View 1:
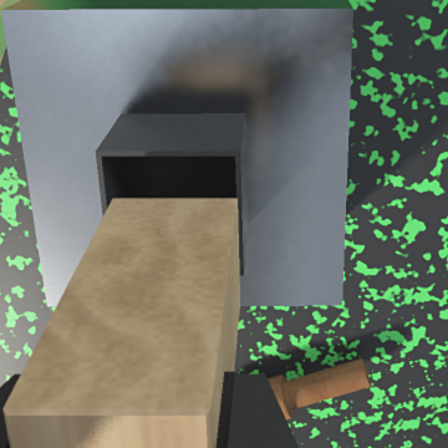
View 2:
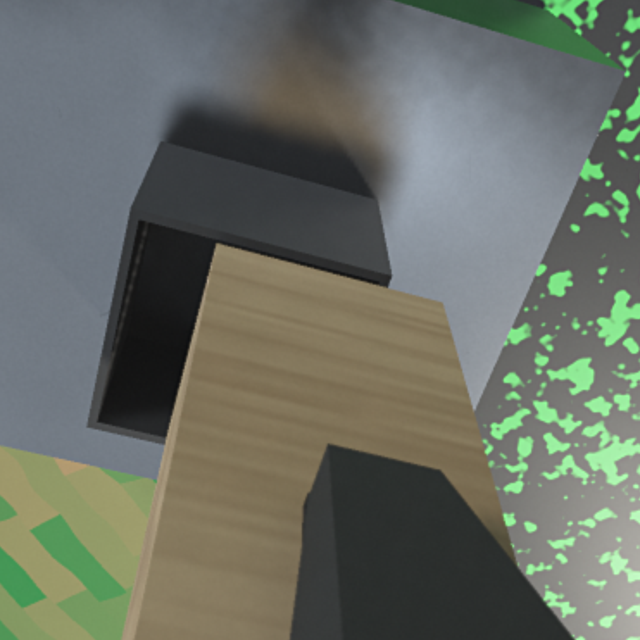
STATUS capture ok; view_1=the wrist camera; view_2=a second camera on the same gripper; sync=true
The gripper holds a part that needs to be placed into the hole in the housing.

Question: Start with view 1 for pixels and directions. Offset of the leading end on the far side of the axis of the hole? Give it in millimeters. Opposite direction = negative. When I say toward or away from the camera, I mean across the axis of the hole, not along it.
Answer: 9.5

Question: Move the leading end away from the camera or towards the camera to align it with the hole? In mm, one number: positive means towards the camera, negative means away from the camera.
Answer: 9.5

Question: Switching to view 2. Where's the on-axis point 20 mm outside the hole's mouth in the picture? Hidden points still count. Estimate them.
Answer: [222, 428]

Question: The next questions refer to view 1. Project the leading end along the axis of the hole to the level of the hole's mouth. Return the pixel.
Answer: [179, 248]

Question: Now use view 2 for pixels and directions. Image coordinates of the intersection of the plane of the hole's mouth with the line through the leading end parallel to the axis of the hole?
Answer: [299, 363]

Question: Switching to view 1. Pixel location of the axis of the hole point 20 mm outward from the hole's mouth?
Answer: [160, 252]

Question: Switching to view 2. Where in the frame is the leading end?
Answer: [299, 368]

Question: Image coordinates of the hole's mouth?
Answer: [232, 355]

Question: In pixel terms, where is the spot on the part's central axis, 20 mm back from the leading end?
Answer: [298, 443]

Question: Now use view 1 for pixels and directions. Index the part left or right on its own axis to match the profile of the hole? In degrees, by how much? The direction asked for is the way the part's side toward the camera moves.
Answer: 0°

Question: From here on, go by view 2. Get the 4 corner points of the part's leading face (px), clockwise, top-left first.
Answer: [220, 247], [435, 303], [368, 473], [173, 428]

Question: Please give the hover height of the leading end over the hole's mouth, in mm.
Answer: 1.7

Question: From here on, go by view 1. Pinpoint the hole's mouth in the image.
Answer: [172, 215]

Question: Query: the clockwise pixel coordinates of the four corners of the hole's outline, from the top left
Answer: [101, 156], [235, 156], [238, 271], [113, 271]

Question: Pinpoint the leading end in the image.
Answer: [179, 251]

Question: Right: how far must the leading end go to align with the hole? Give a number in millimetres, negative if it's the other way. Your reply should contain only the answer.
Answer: -4.6

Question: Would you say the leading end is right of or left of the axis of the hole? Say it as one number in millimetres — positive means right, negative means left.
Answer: 4.6

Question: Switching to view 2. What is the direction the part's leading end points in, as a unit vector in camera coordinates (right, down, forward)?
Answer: [0.00, -0.50, 0.87]

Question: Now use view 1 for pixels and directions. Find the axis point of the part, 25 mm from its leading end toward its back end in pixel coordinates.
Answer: [165, 302]

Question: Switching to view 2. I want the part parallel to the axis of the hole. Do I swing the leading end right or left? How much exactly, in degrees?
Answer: 0°
